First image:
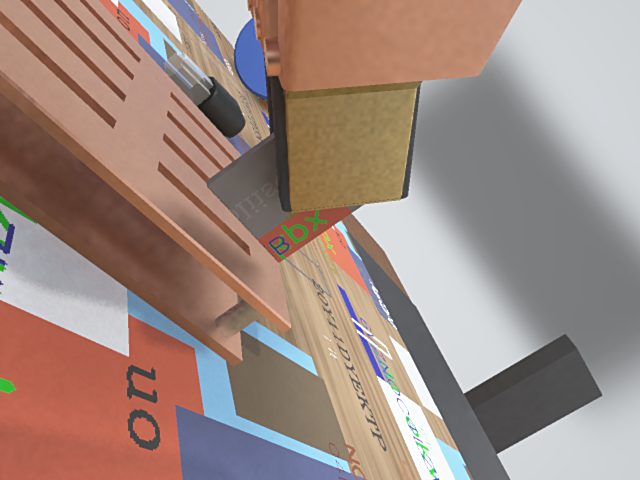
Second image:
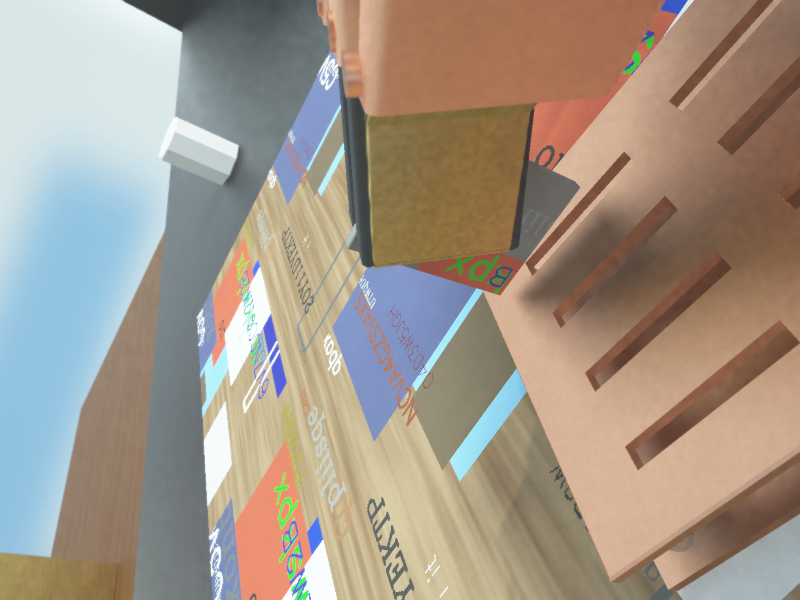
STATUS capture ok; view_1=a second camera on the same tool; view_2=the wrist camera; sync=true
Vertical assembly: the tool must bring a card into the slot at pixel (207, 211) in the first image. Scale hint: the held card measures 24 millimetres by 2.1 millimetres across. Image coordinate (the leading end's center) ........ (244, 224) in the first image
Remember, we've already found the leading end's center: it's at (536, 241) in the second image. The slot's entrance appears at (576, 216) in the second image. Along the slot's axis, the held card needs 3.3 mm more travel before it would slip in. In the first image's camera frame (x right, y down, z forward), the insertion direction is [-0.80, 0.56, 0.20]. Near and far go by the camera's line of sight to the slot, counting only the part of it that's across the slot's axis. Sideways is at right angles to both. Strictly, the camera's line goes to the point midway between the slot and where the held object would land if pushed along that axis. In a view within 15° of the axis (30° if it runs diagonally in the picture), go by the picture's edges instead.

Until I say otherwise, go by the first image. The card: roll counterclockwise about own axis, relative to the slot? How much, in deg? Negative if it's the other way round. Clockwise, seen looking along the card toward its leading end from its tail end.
+3

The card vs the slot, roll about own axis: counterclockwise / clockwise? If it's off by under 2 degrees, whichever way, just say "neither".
counterclockwise

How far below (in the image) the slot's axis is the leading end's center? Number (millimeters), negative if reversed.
+6

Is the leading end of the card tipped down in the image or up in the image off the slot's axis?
up

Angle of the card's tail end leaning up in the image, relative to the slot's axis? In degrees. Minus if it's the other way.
-2

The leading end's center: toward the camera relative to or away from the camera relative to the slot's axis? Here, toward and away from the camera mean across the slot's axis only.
away

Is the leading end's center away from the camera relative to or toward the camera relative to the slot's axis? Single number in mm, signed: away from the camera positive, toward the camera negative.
+3

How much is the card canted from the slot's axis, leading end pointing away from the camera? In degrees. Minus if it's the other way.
-5

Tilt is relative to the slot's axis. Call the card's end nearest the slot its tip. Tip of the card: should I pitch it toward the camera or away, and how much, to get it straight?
Away, 5°

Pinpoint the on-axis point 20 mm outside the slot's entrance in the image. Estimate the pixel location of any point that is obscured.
(288, 149)

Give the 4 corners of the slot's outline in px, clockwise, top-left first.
(159, 161), (249, 246), (250, 257), (157, 170)

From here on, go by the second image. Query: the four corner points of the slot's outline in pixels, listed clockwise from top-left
(624, 151), (634, 162), (532, 276), (525, 263)

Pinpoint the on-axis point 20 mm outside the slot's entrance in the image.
(489, 168)

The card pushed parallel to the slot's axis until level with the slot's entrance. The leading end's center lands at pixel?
(549, 247)

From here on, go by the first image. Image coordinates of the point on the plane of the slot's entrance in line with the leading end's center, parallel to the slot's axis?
(231, 234)
